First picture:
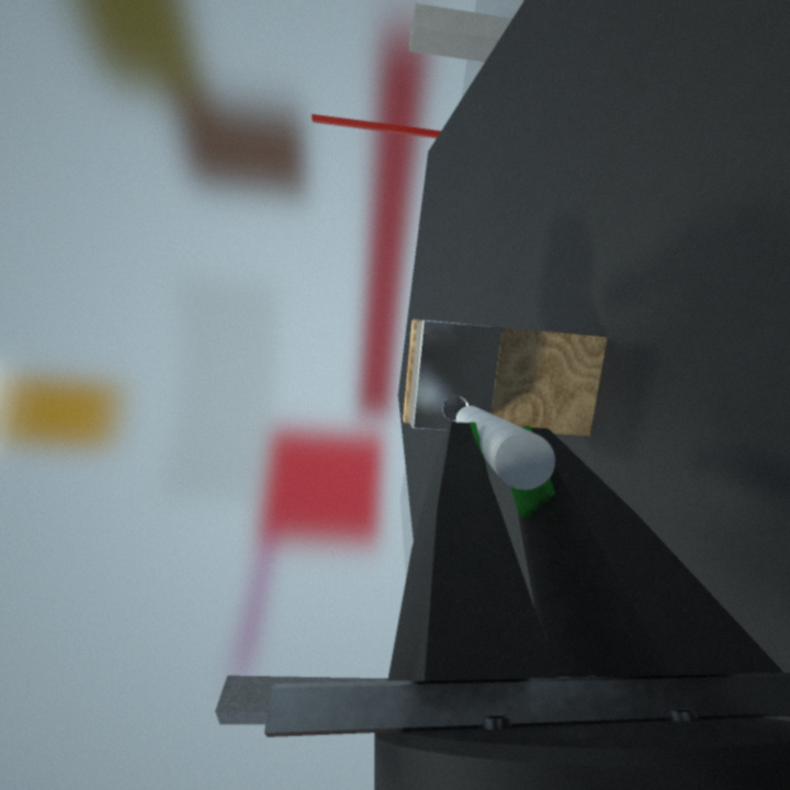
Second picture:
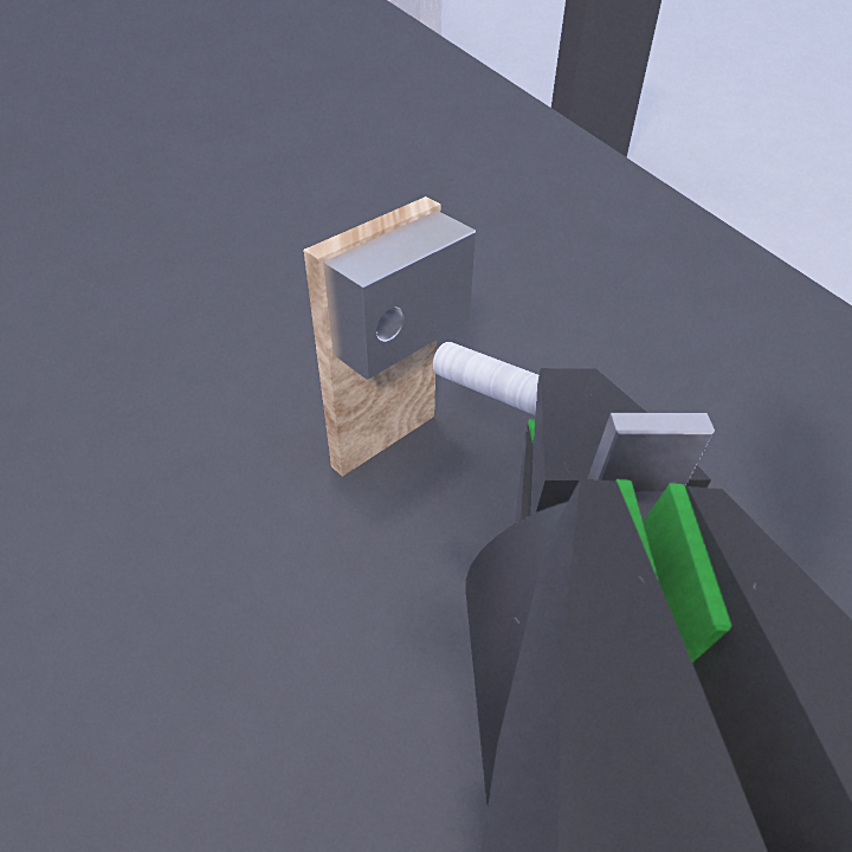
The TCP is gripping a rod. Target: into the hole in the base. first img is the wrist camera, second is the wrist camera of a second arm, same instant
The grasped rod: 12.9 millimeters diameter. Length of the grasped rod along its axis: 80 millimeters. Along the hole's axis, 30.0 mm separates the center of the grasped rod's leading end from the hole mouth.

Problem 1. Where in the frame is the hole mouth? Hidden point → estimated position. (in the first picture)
(455, 408)
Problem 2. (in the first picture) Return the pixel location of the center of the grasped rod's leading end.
(470, 419)
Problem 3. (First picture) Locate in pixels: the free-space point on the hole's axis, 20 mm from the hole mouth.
(465, 415)
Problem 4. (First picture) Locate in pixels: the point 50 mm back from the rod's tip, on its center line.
(494, 438)
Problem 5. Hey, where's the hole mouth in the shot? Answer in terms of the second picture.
(390, 324)
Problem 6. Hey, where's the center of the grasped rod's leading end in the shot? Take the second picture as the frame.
(444, 358)
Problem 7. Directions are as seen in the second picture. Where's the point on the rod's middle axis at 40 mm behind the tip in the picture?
(535, 394)
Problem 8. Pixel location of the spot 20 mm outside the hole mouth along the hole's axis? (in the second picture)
(426, 347)
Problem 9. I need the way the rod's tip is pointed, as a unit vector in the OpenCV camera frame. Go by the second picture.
[-0.73, -0.36, 0.58]
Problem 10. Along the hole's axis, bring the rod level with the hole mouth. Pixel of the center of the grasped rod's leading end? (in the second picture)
(390, 322)
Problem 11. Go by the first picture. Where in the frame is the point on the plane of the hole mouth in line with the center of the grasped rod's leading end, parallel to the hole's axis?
(453, 408)
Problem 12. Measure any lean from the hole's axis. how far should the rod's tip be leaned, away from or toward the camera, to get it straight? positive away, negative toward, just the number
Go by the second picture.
-4°
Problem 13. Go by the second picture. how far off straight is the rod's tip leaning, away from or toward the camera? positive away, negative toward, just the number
+4°
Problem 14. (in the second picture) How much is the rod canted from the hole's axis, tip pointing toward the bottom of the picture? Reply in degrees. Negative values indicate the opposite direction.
9
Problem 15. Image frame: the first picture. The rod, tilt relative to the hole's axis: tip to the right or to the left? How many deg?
Right, 9°
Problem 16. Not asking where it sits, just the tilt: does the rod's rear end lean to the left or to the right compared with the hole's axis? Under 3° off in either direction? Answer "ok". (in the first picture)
Left
